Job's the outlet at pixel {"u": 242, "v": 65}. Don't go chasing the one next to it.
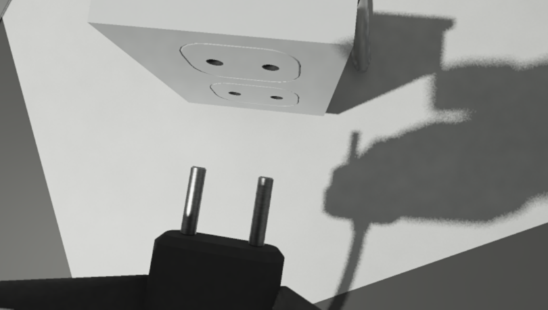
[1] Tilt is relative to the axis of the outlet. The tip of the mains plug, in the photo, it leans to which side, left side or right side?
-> right
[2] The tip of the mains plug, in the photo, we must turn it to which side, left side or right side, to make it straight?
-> left
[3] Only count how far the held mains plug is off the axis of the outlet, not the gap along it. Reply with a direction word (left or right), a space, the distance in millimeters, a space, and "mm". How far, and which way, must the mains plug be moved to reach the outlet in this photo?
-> left 1.0 mm
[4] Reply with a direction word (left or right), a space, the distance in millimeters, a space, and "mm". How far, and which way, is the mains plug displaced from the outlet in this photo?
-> right 1.0 mm
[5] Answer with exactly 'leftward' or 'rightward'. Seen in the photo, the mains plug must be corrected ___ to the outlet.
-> leftward
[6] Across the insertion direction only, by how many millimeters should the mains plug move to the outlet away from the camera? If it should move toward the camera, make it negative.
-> +16.9 mm
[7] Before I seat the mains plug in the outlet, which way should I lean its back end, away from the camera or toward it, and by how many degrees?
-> Toward the camera, by 2 degrees.
